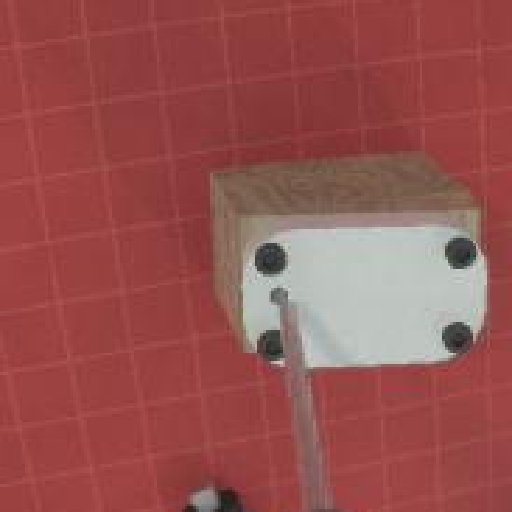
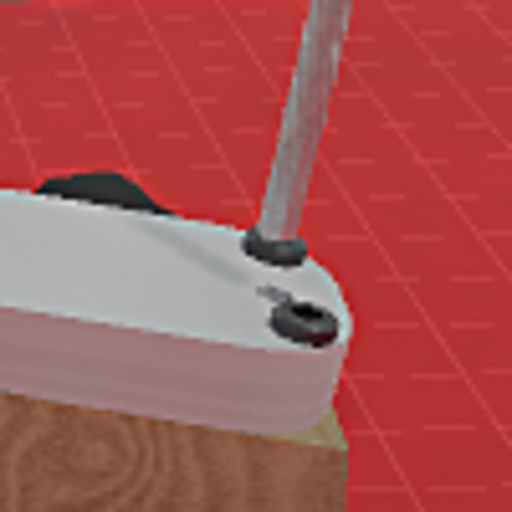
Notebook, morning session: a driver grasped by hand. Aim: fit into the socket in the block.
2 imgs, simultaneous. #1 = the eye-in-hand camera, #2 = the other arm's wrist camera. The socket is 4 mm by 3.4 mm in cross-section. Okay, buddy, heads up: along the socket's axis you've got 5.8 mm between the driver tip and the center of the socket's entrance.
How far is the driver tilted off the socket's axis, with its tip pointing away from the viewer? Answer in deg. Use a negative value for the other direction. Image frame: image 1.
-3
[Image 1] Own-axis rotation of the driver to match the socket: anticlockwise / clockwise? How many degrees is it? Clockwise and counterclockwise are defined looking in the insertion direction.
Hard to tell from this view: somewhere between 24° clockwise and 13° anticlockwise. I'd look again from closer, or from another side.
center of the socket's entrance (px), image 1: (279, 296)
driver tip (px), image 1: (286, 307)
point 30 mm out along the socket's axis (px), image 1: (286, 364)
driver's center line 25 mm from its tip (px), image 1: (296, 372)
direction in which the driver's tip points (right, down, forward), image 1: [-0.11, -0.43, 0.90]
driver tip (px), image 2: (275, 236)
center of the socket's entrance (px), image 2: (273, 293)
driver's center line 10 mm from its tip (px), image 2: (300, 135)
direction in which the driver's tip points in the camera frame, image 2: [-0.14, 0.92, 0.36]
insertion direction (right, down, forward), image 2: [-0.16, 0.90, 0.42]
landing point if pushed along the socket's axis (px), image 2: (260, 291)
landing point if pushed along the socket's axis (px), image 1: (285, 295)
